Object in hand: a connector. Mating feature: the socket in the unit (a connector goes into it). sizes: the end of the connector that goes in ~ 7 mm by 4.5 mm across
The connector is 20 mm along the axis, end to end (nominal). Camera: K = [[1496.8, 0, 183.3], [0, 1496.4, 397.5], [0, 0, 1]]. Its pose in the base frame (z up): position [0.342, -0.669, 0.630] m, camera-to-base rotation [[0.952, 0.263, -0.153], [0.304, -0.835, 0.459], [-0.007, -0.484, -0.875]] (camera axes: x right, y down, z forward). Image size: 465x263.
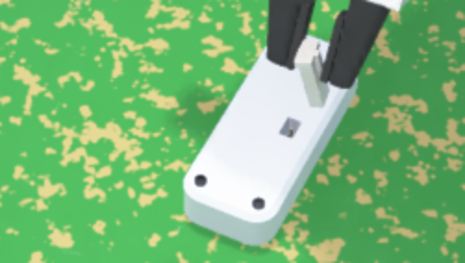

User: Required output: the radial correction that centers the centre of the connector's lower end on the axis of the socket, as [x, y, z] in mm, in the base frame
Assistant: [-8.3, 1.0, 0.0]

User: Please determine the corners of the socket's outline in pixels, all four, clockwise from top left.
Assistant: (288, 116), (302, 122), (292, 139), (277, 133)

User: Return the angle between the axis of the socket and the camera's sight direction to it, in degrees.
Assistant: 39°

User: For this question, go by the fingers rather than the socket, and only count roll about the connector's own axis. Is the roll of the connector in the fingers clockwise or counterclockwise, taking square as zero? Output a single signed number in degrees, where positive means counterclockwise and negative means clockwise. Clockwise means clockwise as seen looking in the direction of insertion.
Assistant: +9

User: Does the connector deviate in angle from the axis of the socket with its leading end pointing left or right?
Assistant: right

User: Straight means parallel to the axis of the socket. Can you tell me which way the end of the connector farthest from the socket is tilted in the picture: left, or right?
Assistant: Left

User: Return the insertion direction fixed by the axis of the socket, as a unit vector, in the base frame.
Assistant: [0.00, 0.00, -1.00]

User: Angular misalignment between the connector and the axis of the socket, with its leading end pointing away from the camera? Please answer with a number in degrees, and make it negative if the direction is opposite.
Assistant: -1

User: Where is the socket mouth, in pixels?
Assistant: (290, 127)

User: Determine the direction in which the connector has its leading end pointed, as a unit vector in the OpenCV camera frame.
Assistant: [0.26, 0.50, 0.82]

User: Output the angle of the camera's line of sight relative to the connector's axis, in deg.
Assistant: 43°

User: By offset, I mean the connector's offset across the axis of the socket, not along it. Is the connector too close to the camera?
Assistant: Yes.

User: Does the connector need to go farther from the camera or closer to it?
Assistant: Farther from the camera, by 3 mm.

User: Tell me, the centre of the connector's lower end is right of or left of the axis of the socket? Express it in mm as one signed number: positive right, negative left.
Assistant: +8

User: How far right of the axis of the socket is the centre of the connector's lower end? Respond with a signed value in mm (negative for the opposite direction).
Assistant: +8

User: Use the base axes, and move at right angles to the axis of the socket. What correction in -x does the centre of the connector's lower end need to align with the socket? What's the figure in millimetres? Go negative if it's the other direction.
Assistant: +8

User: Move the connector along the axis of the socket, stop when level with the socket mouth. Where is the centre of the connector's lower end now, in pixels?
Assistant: (315, 136)

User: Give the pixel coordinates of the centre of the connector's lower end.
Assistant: (319, 99)

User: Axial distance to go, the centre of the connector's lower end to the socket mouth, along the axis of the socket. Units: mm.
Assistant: 17 mm

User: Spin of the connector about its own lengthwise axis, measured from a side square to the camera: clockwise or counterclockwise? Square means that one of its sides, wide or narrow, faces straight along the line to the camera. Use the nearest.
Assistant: clockwise
